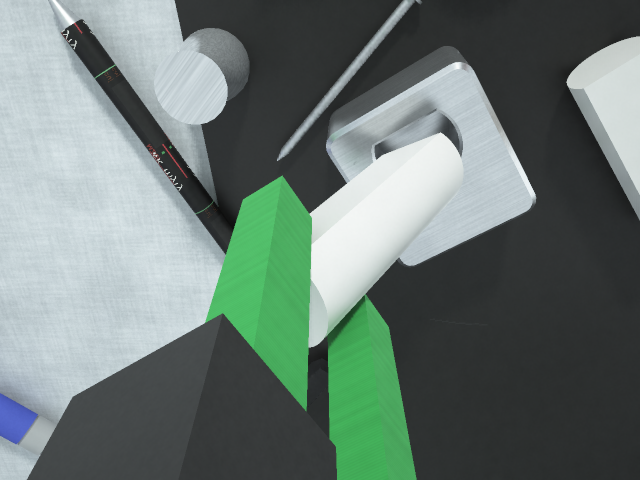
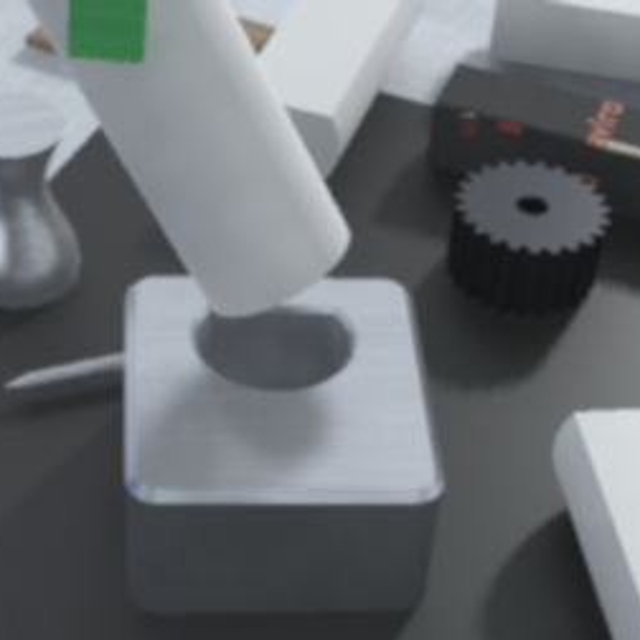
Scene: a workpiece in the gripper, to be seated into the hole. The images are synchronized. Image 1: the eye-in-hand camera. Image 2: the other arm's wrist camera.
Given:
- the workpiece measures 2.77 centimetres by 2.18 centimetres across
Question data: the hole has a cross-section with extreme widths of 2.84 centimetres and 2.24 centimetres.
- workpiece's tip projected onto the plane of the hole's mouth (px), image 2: [274, 336]

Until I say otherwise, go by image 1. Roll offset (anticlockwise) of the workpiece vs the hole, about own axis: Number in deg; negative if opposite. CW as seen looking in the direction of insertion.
0.1

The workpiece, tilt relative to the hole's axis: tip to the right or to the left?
right

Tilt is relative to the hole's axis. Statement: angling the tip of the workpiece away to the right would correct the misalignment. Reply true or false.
false
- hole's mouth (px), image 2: [274, 336]
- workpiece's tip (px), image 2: [278, 267]
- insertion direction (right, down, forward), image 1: [0.06, -0.48, 0.88]

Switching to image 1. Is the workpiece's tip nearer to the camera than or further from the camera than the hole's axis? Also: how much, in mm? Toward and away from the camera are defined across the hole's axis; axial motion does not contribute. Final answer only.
0.0 mm
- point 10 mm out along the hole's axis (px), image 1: [419, 160]
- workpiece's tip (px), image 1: [421, 166]
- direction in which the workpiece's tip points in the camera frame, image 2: [0.43, 0.70, 0.57]
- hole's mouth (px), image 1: [416, 149]
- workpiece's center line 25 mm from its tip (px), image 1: [382, 202]
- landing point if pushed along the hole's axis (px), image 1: [416, 149]
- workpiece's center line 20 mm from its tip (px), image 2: [224, 171]
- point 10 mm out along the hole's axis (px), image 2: [276, 292]
